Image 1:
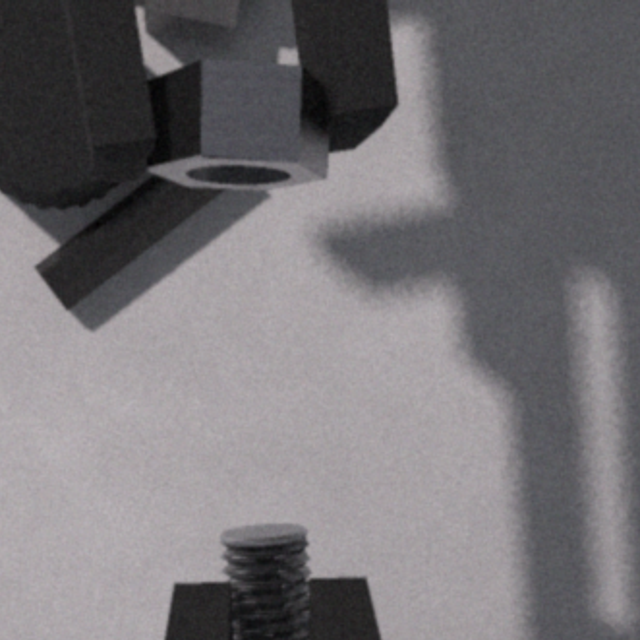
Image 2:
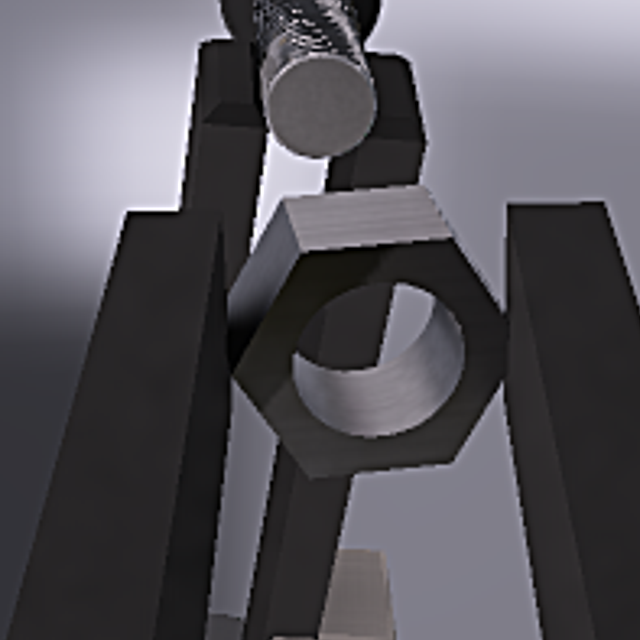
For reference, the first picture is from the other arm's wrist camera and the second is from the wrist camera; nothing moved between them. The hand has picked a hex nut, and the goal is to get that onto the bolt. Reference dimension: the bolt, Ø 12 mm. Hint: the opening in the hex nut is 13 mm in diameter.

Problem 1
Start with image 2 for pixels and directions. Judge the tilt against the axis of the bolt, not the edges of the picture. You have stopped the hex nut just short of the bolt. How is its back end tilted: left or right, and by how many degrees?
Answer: Right, 6°
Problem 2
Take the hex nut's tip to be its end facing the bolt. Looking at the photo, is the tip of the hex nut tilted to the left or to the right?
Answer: To the left.
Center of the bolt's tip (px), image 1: (263, 530)
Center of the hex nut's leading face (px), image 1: (238, 175)
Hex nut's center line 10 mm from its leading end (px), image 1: (240, 87)
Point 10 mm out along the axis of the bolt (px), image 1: (258, 453)
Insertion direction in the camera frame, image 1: [0.08, 0.98, 0.20]
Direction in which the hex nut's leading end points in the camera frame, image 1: [-0.02, 0.98, 0.19]
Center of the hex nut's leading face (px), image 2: (355, 299)
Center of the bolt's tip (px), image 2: (320, 107)
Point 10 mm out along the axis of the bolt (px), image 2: (327, 144)
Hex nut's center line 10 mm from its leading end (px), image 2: (378, 359)
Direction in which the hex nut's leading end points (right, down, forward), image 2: [-0.12, -0.40, 0.91]
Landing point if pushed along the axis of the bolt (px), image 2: (320, 106)
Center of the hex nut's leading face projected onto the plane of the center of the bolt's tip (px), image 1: (263, 530)
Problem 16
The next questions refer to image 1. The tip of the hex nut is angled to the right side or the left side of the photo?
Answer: It is angled to the left side.
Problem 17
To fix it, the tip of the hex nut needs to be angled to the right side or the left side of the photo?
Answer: It needs to be angled to the right side.
